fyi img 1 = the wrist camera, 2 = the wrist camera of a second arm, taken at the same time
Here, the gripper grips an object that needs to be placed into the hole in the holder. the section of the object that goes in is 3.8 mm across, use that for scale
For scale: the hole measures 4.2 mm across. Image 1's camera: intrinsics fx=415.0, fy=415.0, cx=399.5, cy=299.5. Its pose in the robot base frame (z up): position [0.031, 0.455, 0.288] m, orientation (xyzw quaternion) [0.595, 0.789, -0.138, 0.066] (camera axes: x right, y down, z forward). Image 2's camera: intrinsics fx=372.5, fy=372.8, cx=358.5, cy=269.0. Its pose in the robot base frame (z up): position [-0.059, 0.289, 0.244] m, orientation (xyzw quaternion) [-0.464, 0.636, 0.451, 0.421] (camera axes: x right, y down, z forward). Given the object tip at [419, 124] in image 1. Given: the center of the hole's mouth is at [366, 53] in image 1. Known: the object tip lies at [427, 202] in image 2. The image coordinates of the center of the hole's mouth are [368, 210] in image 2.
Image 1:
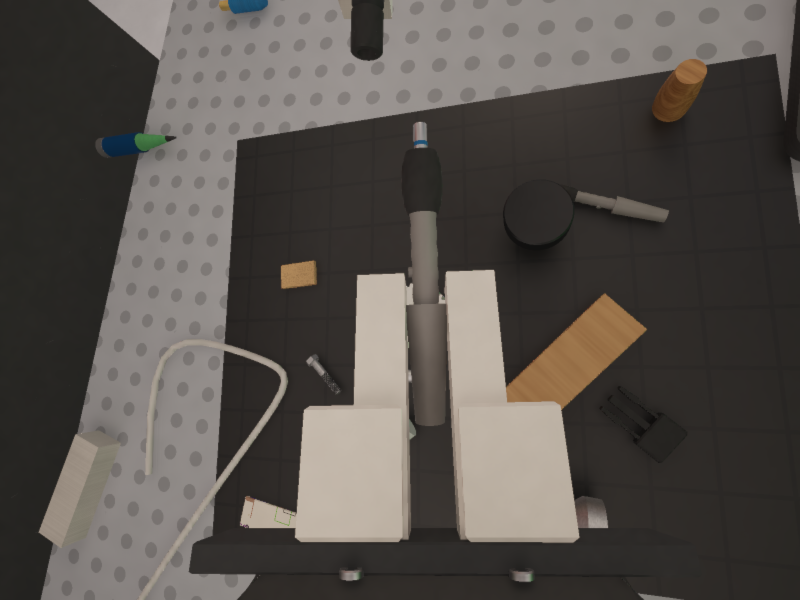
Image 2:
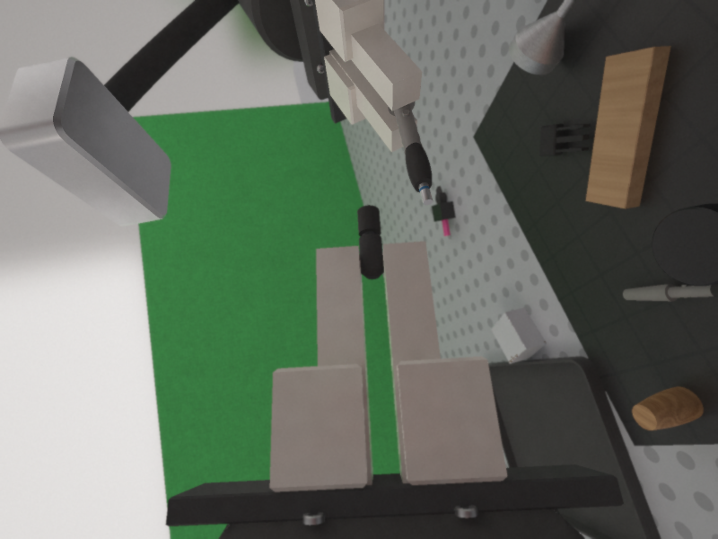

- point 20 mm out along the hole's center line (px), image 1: [364, 143]
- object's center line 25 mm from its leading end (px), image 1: [422, 212]
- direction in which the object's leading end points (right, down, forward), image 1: [-0.03, -1.00, 0.02]
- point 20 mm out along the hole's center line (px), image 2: [364, 160]
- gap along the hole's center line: 8.3 mm
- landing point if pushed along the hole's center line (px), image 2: [430, 222]
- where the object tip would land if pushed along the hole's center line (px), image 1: [420, 94]
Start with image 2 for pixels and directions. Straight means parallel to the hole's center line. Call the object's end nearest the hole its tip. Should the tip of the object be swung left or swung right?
It should be swung left.
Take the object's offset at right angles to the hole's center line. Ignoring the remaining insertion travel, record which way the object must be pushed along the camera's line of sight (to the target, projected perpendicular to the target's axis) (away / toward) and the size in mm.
Toward, 14.2 mm
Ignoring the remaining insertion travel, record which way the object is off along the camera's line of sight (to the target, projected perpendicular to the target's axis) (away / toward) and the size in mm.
Away, 14.2 mm
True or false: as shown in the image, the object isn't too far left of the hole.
True
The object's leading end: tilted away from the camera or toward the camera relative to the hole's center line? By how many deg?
4° toward
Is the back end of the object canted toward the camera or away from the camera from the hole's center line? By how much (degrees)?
4° away
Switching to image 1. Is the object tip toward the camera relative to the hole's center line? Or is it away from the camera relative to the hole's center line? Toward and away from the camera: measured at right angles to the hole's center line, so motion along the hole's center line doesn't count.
away
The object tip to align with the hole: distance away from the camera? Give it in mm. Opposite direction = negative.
-21.2
